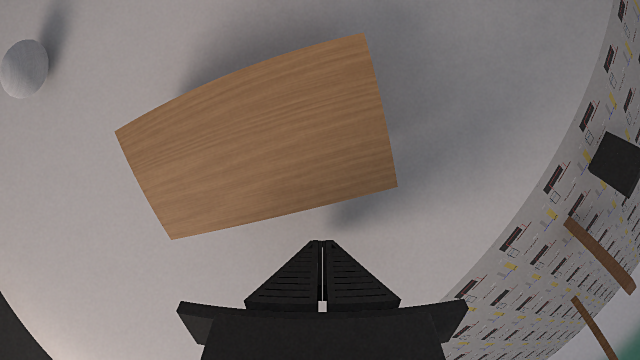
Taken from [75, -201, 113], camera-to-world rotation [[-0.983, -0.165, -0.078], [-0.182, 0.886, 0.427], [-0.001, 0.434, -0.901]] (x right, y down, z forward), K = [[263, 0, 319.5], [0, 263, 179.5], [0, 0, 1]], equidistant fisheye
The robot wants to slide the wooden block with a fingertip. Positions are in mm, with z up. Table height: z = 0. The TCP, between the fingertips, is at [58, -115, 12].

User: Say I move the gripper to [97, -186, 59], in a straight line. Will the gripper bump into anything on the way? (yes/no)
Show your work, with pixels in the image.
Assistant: Path of the gripper's tip: [322, 249] to [209, 114]
Height above the table: 12 mm to 59 mm
After 37 mm, a finger hits the wooden block at [264, 218].
Answer: yes
